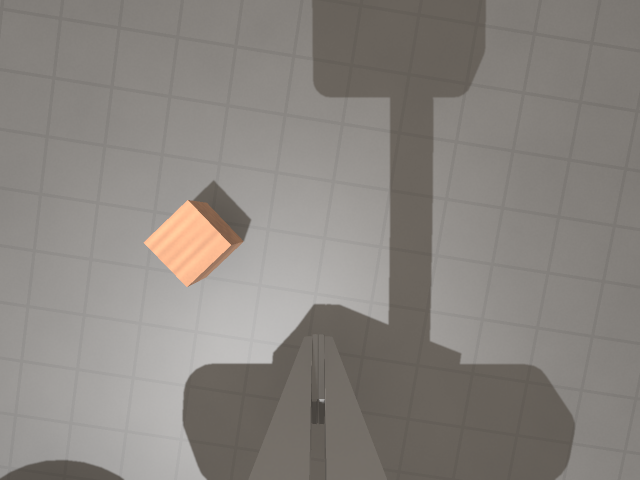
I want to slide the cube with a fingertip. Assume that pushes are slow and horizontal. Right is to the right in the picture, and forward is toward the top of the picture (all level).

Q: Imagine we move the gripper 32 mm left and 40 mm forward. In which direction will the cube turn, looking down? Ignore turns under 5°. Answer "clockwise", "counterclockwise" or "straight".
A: counterclockwise
